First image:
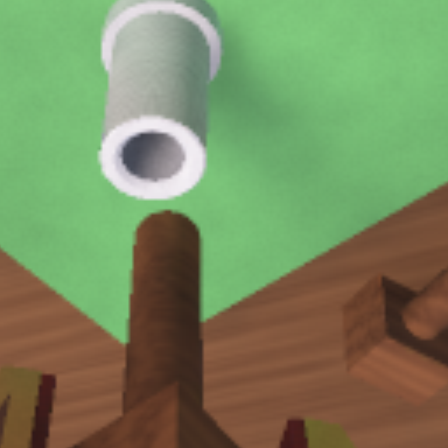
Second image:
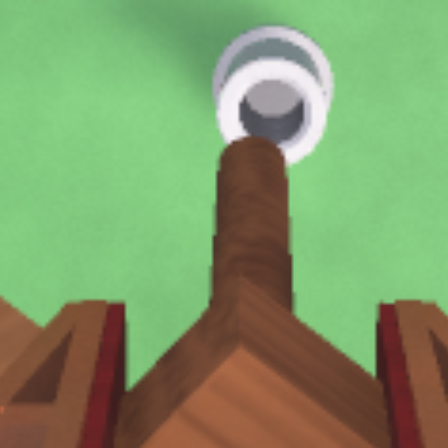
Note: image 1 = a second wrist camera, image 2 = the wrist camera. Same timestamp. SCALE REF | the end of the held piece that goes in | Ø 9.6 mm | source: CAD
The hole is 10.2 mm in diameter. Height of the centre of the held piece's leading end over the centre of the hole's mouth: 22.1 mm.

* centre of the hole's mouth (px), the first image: (152, 161)
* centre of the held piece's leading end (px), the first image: (167, 239)
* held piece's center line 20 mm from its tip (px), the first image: (165, 313)
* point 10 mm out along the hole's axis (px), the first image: (149, 202)
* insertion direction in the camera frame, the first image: [0.06, -0.72, 0.69]
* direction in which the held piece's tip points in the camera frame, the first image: [0.03, -0.53, 0.85]
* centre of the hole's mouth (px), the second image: (271, 113)
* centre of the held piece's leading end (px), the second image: (252, 167)
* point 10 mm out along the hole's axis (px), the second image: (271, 123)
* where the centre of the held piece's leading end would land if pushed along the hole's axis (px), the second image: (255, 139)
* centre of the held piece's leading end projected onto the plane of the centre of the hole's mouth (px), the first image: (173, 143)
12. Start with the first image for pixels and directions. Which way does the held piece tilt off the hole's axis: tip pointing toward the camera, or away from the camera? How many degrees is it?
13.8 deg away
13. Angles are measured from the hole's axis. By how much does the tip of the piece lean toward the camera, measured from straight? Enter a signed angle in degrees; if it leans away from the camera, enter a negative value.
-13.8°
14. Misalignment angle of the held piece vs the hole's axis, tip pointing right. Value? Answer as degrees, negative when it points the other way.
-0.8
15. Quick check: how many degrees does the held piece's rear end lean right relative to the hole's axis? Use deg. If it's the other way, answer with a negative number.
0.8
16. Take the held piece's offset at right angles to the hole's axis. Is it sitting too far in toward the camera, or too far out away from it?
Too far in toward the camera
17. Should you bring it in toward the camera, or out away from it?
Out away from it
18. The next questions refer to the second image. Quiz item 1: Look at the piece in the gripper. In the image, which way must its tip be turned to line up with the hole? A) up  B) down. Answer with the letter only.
B
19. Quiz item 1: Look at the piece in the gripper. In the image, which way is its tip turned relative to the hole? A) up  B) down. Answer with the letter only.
A
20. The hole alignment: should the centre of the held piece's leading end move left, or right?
right
